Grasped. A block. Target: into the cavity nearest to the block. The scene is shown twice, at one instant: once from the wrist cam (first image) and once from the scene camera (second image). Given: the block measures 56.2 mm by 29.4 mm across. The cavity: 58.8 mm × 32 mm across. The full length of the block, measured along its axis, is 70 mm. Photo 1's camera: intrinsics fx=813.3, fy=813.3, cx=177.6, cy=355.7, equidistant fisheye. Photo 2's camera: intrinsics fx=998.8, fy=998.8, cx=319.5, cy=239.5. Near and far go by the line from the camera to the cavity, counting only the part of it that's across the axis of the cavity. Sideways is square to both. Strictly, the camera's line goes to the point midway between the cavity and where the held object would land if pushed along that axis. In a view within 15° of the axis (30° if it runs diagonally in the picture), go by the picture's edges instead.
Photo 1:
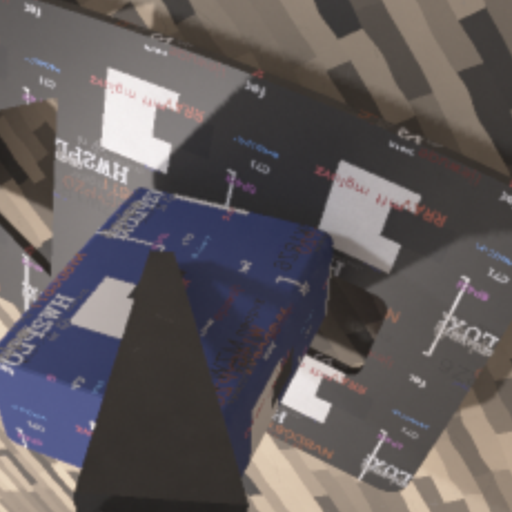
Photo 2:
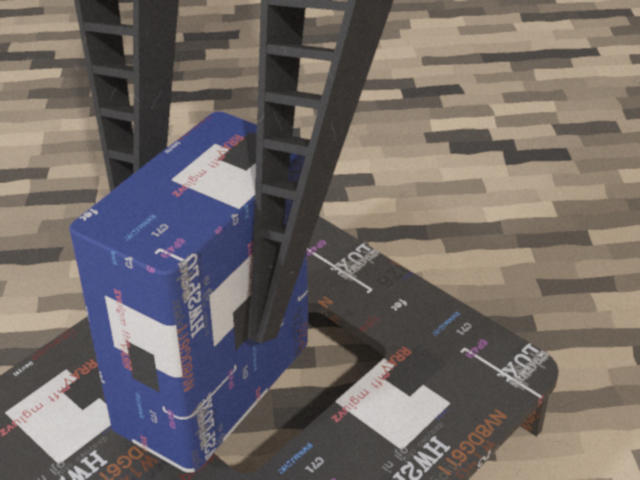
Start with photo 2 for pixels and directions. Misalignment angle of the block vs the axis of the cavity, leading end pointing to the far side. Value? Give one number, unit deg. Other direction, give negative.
-1.2

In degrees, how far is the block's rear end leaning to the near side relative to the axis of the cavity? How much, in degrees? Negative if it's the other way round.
-1.2

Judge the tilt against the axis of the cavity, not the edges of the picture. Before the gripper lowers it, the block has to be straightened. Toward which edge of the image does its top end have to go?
Left

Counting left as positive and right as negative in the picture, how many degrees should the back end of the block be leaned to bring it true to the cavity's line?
2.1°

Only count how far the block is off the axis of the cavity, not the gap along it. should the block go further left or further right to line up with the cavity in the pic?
further right

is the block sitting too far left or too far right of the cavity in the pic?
too far left

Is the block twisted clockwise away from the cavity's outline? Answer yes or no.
No

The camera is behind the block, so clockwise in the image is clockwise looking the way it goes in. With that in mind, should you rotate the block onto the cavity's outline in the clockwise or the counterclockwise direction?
Rotate it in the clockwise direction.
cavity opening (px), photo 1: (277, 297)
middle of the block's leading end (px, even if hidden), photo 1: (230, 251)
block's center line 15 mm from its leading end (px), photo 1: (207, 284)
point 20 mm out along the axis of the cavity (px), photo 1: (247, 342)
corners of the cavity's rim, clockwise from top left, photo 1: (192, 211), (392, 302), (356, 380), (177, 293)
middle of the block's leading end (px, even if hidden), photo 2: (213, 382)
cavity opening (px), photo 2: (282, 381)
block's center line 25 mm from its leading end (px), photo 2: (207, 320)
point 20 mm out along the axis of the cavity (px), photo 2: (278, 334)
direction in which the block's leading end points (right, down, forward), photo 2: [-0.01, 0.75, 0.66]
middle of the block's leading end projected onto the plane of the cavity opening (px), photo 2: (214, 391)
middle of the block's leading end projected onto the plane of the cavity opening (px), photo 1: (236, 243)
